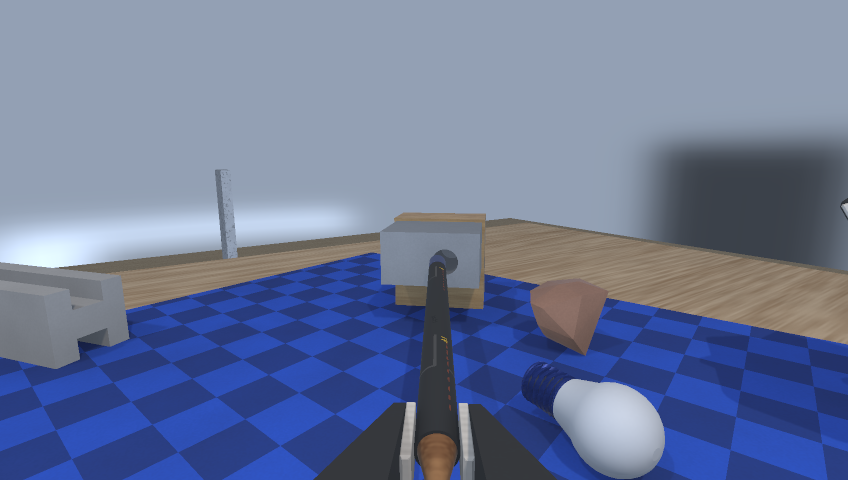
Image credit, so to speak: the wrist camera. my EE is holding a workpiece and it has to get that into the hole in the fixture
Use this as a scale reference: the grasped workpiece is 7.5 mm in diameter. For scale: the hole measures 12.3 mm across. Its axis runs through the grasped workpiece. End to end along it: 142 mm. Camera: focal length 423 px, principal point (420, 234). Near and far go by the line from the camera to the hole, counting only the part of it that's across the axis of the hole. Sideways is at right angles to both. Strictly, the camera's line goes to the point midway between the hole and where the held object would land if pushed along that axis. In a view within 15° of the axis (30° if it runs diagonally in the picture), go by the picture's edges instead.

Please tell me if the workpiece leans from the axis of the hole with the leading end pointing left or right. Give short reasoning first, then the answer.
Leading end at (437, 262)
50 mm back along its center line: (437, 295)
If it were straight, that would be at (418, 296)
The difference has a component of 16.1 px right
At about 2.89 px/mm, that's 16.1 / 2.89 = 5.6 mm
Its back end leans asin(5.6 / 50) = 6° that way, so its leading end points left
=> left
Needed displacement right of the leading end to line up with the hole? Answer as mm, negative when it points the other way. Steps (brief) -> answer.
Leading end at (437, 262), hole at (444, 262)
Gap along the axis ≈ 4.5 mm
Pushed straight in, it lands at (438, 260)
Its miss has a component of 6.6 px left
Scale that way ≈ 2.12 px/mm
Offset = 6.6 / 2.12 = 3.1 mm
=> 3.1
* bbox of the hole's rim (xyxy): [432, 249, 457, 274]
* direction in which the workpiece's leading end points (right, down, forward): [0.04, -0.16, 0.99]
